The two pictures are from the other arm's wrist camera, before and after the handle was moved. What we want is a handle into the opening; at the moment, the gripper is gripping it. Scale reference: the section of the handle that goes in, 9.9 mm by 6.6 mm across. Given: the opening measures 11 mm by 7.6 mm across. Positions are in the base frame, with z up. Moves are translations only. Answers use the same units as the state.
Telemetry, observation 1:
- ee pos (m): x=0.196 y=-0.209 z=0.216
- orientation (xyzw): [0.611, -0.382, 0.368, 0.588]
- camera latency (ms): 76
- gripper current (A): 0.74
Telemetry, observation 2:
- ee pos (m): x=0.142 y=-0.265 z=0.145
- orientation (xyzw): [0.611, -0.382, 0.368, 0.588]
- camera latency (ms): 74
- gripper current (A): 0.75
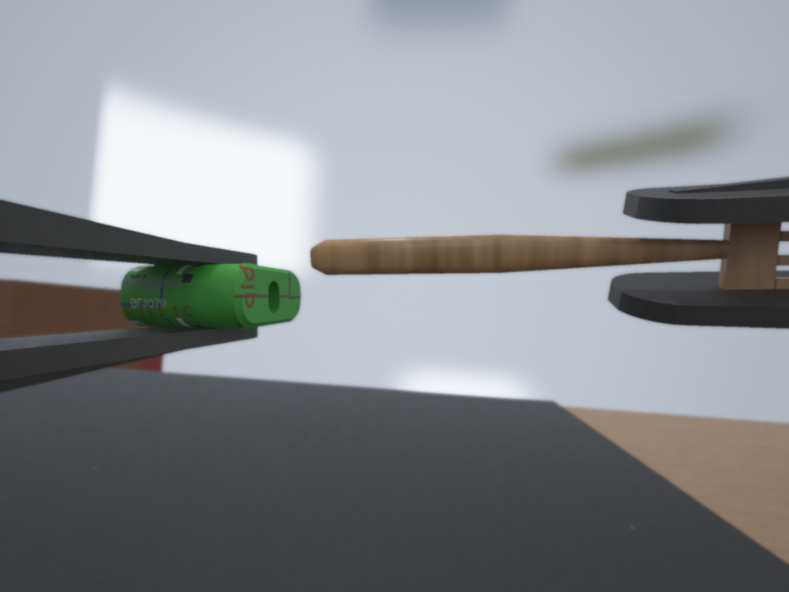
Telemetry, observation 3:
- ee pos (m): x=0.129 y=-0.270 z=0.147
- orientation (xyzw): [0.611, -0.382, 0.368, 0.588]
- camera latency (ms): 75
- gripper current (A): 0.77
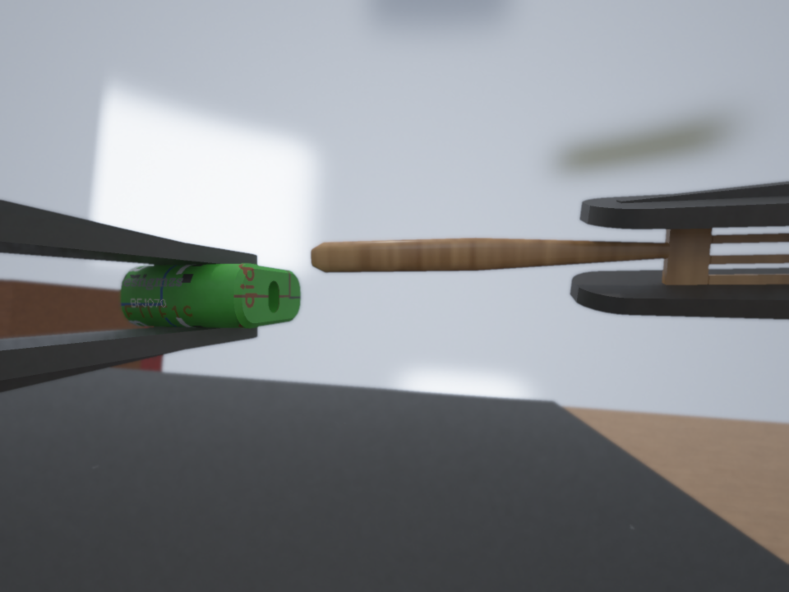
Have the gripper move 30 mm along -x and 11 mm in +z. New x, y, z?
x=0.099 y=-0.270 z=0.158
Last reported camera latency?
75 ms
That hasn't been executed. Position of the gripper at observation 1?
x=0.196 y=-0.209 z=0.216
